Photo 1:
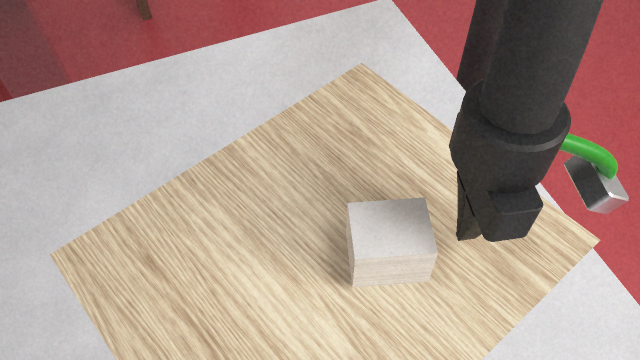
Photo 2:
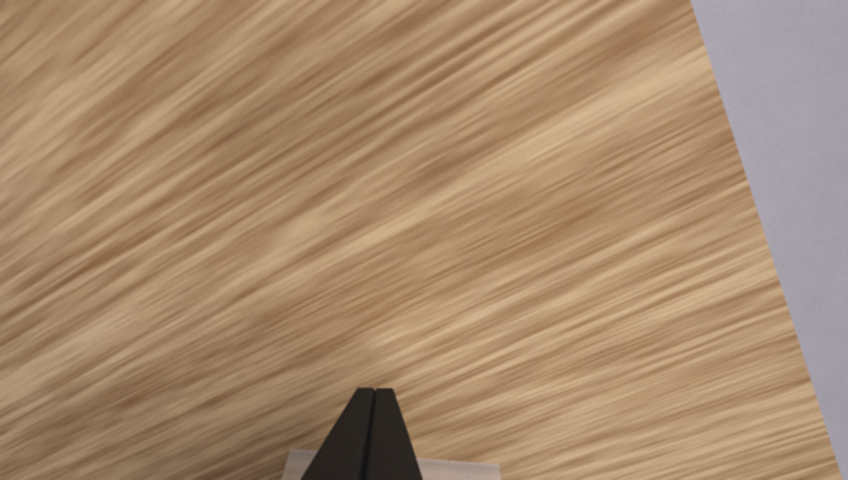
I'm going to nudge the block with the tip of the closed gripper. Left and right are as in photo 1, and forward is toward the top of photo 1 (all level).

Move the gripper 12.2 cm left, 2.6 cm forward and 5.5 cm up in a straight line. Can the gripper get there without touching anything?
No.
